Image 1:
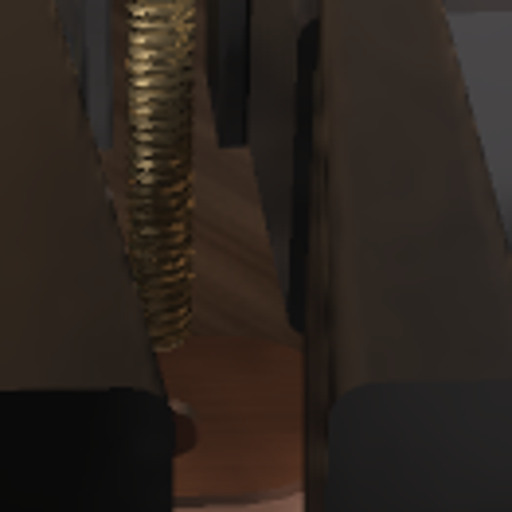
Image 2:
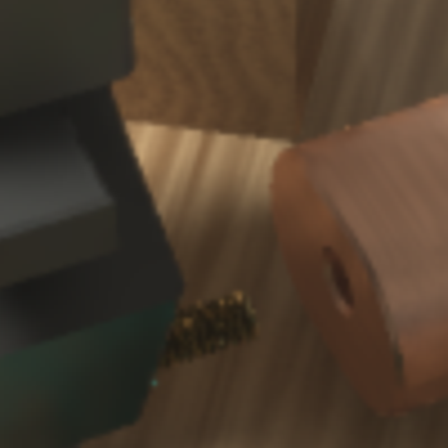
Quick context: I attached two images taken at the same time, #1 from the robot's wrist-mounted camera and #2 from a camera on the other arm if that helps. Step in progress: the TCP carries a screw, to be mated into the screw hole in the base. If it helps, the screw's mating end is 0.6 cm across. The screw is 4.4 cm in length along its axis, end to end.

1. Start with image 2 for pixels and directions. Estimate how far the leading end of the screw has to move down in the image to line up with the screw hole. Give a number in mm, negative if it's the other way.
-0.2
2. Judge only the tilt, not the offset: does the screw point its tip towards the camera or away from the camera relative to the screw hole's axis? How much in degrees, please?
towards, 1°
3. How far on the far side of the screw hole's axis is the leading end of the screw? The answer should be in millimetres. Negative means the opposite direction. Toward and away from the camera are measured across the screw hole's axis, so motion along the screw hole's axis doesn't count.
0.5
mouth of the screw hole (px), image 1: (161, 428)
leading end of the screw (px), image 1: (160, 332)
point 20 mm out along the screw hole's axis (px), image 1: (156, 249)
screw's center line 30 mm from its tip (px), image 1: (160, 41)
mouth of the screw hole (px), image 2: (337, 281)
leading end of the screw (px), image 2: (249, 314)
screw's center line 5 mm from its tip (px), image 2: (206, 328)
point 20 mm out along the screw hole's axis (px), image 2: (169, 340)
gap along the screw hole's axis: 10.6 mm
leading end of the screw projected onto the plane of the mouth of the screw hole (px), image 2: (337, 283)
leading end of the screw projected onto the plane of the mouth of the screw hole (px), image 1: (163, 423)
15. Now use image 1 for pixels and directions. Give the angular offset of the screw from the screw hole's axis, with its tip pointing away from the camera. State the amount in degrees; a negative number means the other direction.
0
